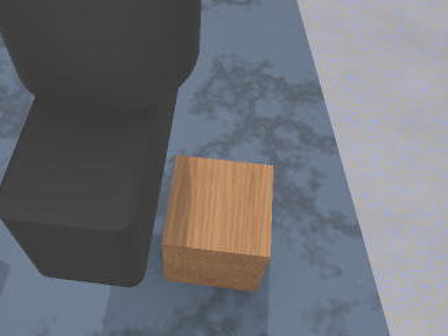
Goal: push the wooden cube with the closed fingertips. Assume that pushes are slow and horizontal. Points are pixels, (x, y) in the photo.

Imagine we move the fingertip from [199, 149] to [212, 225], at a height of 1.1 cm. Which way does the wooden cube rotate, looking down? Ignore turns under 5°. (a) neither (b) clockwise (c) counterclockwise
a
